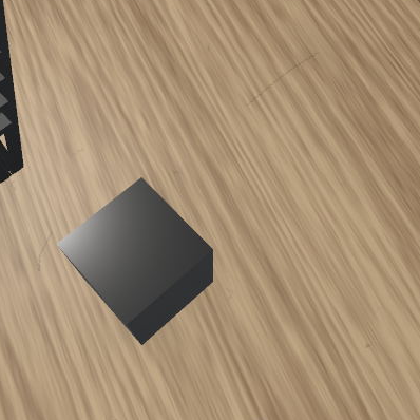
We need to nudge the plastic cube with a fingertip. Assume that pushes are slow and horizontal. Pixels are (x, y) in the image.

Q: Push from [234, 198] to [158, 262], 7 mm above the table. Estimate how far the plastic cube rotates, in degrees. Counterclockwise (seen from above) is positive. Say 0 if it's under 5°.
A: 0
